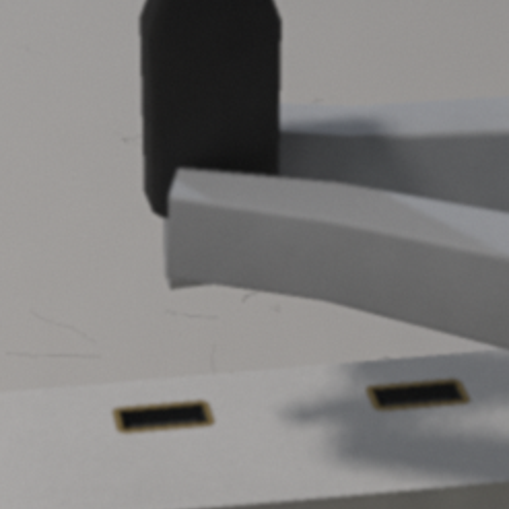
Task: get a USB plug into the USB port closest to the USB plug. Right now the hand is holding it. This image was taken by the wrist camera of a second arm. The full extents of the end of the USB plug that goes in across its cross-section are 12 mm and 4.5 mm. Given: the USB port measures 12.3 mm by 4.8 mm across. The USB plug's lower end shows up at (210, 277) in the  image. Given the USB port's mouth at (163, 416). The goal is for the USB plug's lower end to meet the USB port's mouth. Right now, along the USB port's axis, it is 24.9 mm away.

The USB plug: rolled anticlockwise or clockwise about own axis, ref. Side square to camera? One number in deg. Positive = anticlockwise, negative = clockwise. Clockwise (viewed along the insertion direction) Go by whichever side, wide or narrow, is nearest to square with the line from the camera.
12

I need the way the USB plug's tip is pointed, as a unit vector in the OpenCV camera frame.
[0.08, 0.79, 0.60]

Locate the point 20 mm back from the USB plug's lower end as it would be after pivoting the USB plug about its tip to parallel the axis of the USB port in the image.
(215, 142)

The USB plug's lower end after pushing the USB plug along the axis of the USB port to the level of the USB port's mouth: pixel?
(204, 428)

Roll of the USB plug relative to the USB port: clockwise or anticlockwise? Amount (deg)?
anticlockwise, 2°

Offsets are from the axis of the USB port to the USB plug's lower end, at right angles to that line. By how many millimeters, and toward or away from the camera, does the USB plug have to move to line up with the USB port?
2.6 mm away from the camera.

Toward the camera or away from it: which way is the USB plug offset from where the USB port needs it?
Toward

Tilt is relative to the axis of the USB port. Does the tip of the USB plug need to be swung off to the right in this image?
No.

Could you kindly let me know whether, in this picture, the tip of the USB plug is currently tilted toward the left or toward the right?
The tip is tilted toward the right.

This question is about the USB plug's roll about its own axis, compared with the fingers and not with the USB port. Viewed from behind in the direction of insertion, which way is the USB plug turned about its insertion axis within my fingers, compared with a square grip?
Anticlockwise
